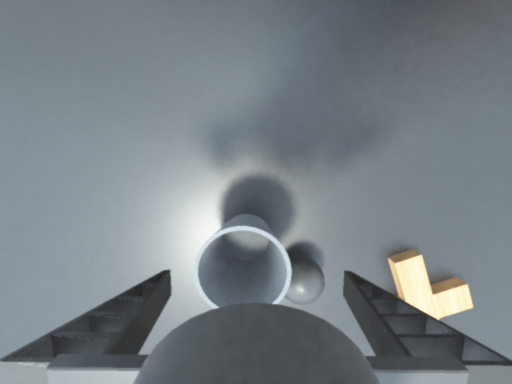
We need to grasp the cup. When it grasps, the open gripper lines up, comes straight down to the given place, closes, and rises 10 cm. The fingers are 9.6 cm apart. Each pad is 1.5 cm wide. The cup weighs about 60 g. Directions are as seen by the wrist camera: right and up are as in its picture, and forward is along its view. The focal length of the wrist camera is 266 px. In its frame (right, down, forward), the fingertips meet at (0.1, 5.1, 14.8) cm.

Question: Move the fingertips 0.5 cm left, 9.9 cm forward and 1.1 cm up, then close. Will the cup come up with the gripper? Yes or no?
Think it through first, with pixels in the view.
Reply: Open fingertips: (199, 234) and (303, 235)
Their height above the table: 4.4 cm
Way in: clear.
The fingers overlap it by 3.9 cm from their tips.
Width at the pads: 7.2 cm
Once gripped, the pads press on it about 20° from head-on.
Weight: about 60 g
Center of mass: (245, 251), 1.9 cm horizontally from the middle of where it's gripped
The pads can hold that.
Answer: Yes

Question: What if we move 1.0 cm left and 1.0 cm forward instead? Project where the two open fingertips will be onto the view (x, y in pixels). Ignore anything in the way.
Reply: (160, 276) and (321, 277)

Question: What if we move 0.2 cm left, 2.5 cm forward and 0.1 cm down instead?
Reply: (179, 269) and (327, 270)

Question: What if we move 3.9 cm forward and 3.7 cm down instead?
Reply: (188, 316) and (325, 317)

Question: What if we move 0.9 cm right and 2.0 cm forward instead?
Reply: (195, 271) and (347, 272)

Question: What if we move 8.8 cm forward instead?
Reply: (202, 248) and (310, 249)

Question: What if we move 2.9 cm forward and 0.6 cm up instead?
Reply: (185, 258) and (329, 258)

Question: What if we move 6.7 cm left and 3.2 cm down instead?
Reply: (50, 338) and (222, 340)
